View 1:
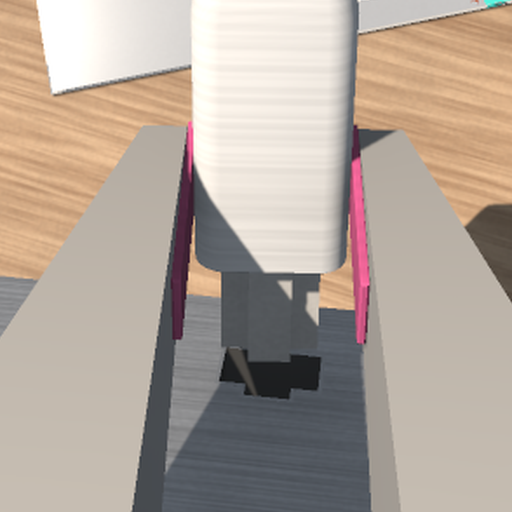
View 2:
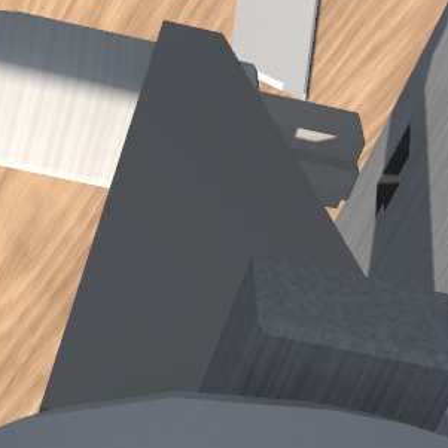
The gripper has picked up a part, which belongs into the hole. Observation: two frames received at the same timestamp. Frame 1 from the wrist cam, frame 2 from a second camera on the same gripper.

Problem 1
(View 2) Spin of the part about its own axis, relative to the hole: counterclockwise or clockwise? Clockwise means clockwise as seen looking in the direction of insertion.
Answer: Counterclockwise

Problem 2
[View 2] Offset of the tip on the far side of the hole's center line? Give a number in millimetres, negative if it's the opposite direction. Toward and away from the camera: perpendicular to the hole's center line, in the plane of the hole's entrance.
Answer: -0.3

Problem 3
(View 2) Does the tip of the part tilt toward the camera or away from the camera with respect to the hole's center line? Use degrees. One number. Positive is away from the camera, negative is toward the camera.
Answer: 7

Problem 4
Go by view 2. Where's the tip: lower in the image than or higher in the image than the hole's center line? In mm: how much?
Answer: Lower, 0.8 mm

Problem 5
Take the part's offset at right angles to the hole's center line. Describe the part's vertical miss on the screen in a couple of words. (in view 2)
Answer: Too far down

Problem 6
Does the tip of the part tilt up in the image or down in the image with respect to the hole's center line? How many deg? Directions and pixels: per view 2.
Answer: Up, 7°

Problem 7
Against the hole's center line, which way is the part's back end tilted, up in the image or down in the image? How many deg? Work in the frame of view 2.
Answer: Down, 7°
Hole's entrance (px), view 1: (271, 369)
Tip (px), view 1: (269, 330)
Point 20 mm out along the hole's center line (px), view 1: (278, 229)
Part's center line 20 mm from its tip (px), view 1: (271, 201)
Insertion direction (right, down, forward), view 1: [-0.04, 0.93, 0.36]
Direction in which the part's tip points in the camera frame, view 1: [-0.01, 0.86, 0.50]
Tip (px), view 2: (348, 161)
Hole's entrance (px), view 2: (392, 170)
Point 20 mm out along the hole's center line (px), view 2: (253, 122)
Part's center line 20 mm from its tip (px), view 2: (206, 130)
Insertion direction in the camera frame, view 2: [0.95, 0.32, -0.02]
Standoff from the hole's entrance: 6.1 mm
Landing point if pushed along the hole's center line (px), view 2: (391, 175)
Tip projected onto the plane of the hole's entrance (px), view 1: (267, 372)
